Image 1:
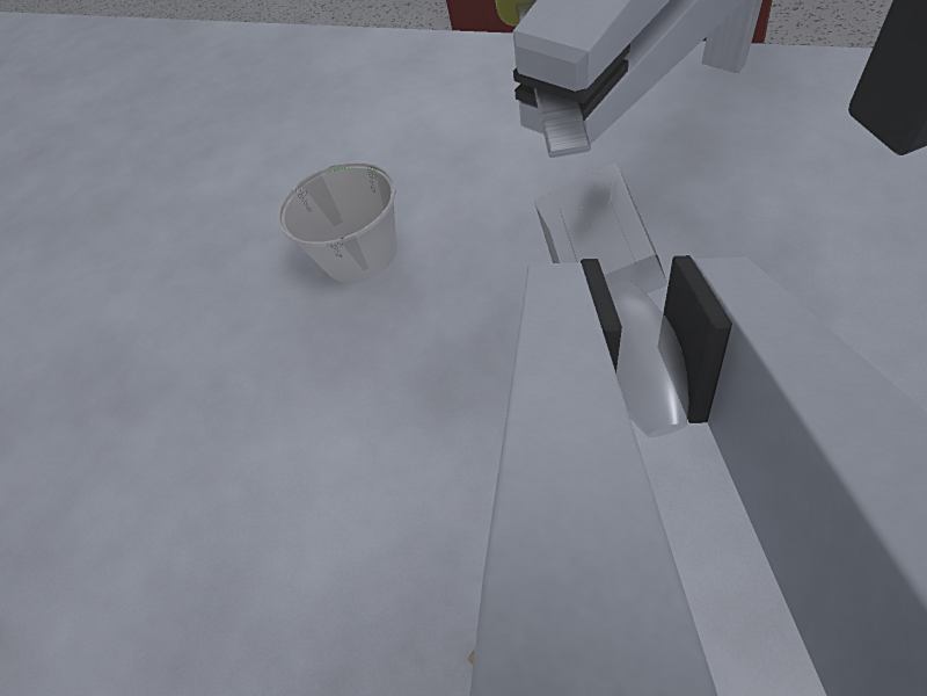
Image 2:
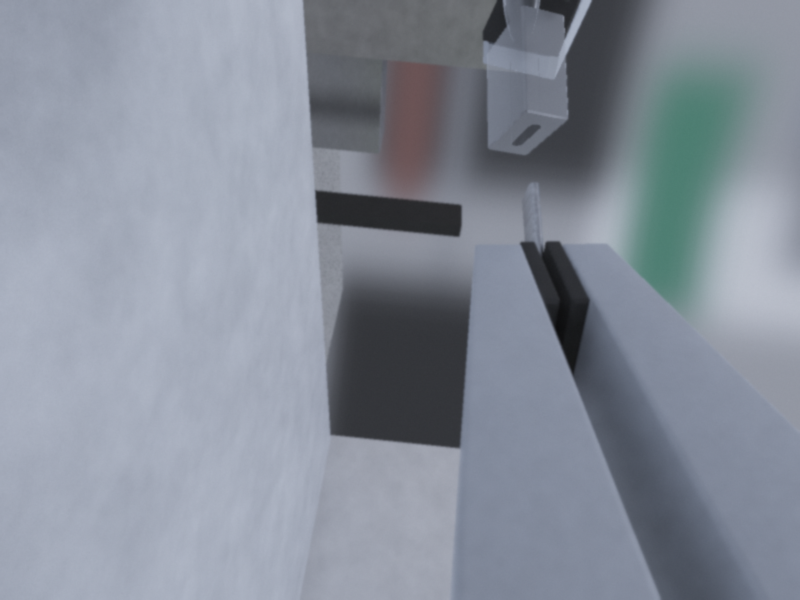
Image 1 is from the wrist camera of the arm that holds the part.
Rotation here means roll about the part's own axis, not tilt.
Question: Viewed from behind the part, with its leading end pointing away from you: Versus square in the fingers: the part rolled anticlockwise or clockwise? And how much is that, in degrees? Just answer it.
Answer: Anticlockwise, 24°
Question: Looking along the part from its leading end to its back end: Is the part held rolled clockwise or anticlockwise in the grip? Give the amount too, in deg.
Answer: Clockwise, 24°
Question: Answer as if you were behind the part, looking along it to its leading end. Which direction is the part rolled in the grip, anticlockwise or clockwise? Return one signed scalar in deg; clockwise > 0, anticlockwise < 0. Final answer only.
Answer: -24
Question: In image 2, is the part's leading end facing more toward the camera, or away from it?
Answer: Toward
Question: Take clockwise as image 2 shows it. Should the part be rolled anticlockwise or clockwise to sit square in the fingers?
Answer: Anticlockwise
